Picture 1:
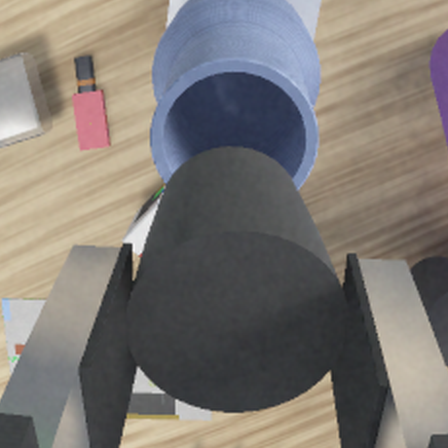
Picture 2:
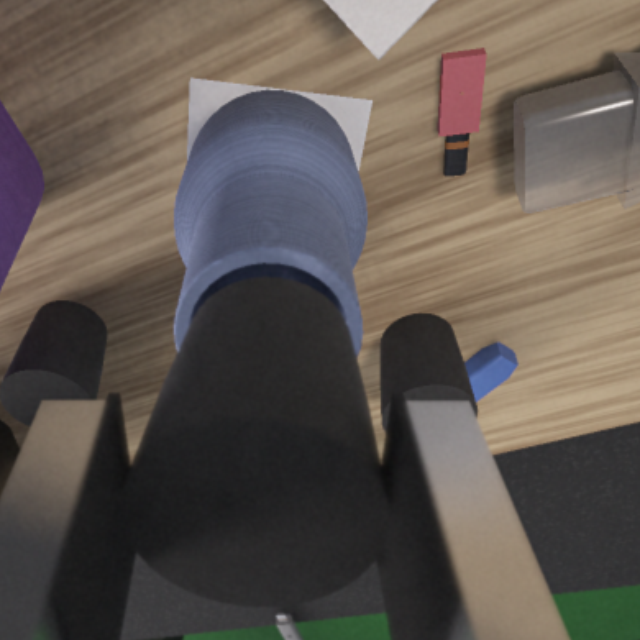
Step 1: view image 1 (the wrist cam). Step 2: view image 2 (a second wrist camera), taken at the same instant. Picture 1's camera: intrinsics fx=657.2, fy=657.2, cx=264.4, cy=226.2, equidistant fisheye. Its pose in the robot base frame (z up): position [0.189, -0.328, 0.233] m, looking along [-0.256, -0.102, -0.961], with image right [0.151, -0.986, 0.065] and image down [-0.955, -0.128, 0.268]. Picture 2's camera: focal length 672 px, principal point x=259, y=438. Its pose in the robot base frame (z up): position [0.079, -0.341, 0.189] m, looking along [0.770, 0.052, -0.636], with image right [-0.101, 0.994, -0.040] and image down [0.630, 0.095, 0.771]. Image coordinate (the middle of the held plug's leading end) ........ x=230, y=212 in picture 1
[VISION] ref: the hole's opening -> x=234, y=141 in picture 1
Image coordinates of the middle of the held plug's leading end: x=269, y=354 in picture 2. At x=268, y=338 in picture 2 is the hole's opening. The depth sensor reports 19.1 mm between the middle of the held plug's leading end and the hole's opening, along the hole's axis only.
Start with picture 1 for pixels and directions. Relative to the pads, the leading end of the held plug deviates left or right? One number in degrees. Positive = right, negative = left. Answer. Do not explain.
-4
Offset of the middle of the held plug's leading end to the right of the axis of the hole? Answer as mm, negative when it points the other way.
0
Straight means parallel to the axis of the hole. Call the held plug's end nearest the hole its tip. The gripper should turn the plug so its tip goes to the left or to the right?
So the tip goes to the right.
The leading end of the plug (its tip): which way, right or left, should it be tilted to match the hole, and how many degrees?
Right, 2°
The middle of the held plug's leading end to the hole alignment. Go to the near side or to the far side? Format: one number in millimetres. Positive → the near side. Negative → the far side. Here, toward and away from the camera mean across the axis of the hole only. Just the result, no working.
8
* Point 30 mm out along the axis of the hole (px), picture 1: x=232, y=198
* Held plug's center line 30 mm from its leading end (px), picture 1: x=235, y=295
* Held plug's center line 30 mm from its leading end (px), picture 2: x=258, y=472
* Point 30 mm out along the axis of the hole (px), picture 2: x=266, y=432
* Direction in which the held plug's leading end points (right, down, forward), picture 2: [0.06, -0.63, 0.78]
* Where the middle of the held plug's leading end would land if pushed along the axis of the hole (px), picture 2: x=269, y=301
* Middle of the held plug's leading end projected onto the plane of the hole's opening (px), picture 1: x=231, y=175
